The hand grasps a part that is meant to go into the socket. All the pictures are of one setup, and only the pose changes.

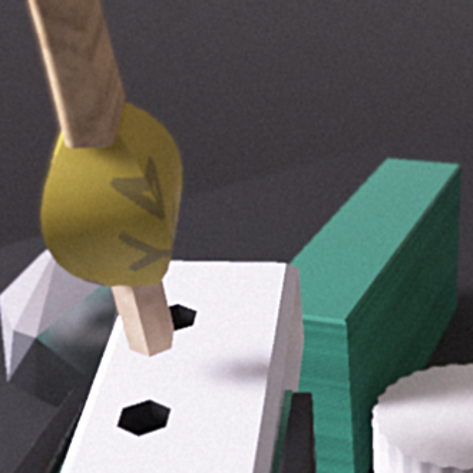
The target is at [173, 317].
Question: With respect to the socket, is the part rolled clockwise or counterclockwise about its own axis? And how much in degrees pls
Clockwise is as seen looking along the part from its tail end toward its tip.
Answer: Counterclockwise, 4°
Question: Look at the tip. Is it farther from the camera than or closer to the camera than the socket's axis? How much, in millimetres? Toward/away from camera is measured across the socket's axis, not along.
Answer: Closer, 12.0 mm
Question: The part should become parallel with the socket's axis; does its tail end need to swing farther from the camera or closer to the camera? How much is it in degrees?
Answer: Farther, 4°
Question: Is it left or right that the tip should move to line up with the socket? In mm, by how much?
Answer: Right, 3.5 mm
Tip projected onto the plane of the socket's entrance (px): [158, 371]
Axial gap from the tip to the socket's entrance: 4.9 mm

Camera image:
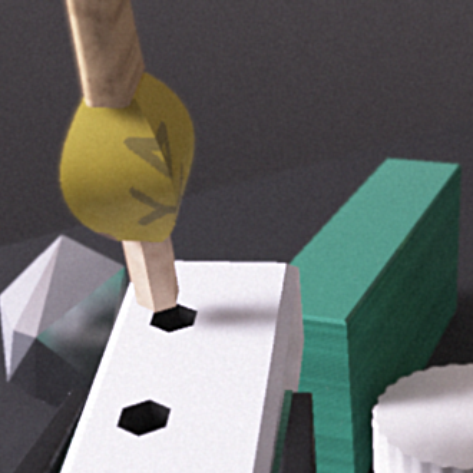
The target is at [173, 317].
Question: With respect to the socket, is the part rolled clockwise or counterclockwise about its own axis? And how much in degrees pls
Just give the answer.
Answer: 0°
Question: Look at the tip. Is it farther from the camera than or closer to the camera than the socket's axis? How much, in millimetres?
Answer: Farther, 0.6 mm
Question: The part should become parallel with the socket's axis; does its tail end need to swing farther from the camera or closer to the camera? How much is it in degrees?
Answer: Farther, 3°
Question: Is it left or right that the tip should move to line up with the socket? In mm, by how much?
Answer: Right, 1.5 mm
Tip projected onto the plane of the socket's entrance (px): [162, 317]
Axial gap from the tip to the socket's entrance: 3.1 mm

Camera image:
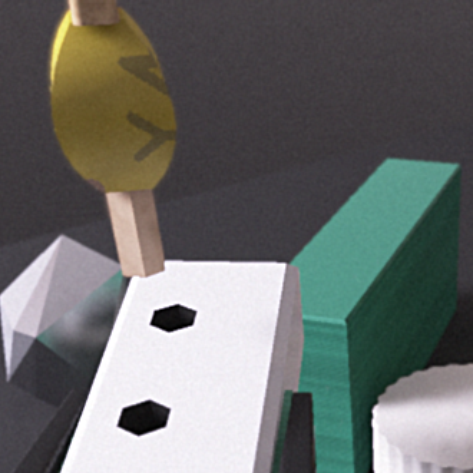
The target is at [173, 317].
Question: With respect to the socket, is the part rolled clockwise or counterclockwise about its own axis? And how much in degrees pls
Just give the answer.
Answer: Counterclockwise, 16°
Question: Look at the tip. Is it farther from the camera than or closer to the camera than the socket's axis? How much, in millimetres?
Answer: Closer, 3.0 mm
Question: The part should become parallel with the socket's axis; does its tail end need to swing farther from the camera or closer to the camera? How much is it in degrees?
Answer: Closer, 8°
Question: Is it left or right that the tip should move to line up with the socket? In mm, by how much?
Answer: Right, 2.6 mm
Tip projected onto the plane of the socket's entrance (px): [157, 332]
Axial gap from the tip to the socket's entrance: 10.4 mm
